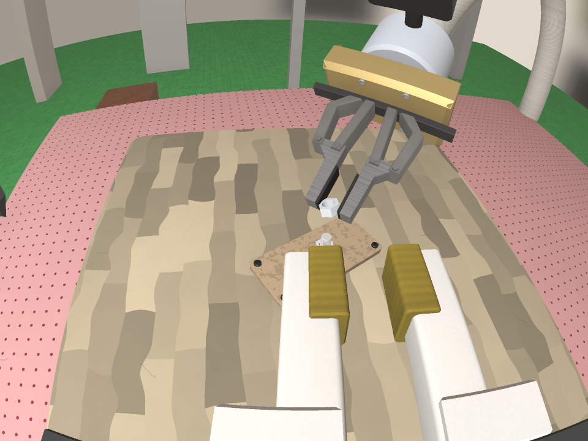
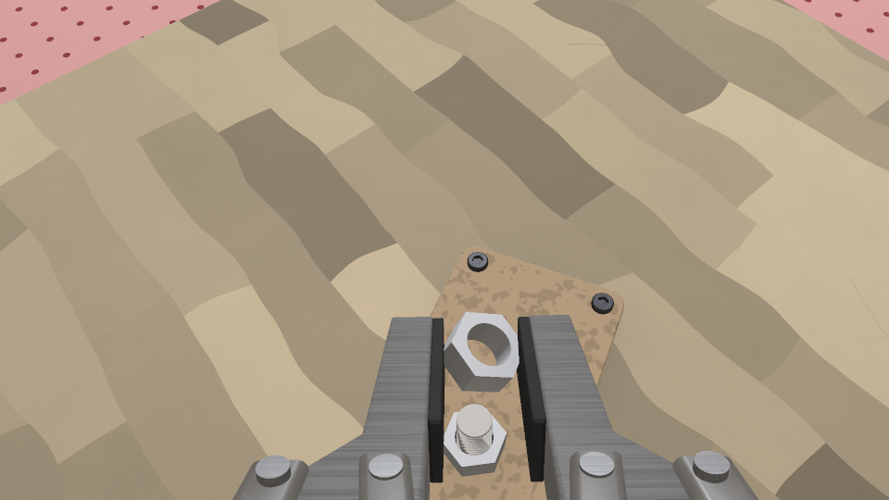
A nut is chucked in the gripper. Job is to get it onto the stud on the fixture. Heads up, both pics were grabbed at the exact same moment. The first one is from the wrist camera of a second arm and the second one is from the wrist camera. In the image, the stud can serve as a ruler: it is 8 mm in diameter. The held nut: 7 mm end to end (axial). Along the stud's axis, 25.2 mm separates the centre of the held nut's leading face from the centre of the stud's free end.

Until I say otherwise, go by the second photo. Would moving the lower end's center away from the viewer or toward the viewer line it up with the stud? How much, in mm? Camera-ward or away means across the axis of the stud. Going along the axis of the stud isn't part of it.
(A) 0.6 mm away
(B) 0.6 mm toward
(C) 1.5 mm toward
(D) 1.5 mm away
C
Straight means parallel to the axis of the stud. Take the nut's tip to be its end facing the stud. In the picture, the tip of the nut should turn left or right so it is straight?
right
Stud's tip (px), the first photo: (326, 236)
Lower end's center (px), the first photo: (330, 211)
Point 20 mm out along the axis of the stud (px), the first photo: (330, 216)
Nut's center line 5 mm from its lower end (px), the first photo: (329, 205)
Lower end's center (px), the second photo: (475, 360)
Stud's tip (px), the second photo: (474, 420)
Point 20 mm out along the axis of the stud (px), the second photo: (475, 379)
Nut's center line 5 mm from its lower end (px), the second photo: (485, 348)
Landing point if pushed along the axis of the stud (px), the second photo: (474, 413)
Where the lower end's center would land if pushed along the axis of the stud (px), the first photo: (325, 237)
